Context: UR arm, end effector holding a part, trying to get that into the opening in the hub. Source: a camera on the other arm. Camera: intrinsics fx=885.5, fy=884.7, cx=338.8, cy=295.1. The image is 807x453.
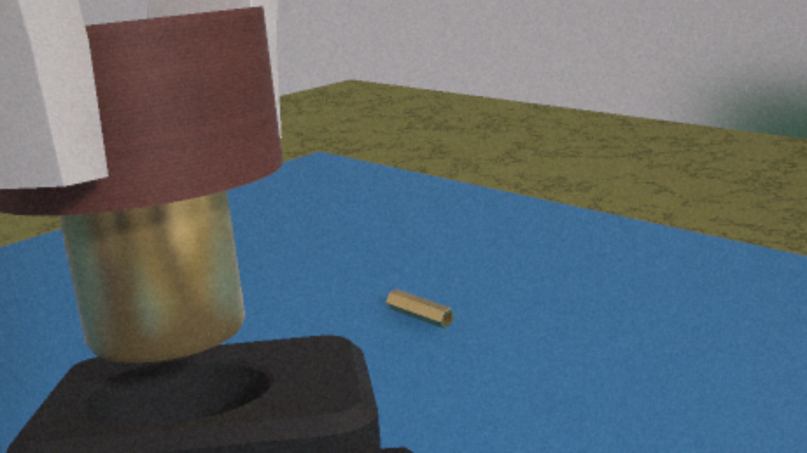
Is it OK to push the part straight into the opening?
No. Swing the part's rear end 2° right and 5° farther from the camera, pivoting on its tip. Move the part 8 mm closer to the camera. Then slide it straight in.
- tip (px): [167, 332]
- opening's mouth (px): [177, 388]
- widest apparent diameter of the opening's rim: 188 px
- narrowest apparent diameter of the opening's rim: 59 px
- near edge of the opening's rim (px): [181, 420]
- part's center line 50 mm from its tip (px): [115, 43]
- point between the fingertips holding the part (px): [139, 160]
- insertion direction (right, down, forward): [0.08, 0.97, 0.24]
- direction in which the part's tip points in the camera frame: [0.10, 0.94, 0.32]
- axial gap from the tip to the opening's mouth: 8 mm
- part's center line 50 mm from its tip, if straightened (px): [128, 42]
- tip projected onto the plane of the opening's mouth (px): [173, 375]
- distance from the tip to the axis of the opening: 8 mm
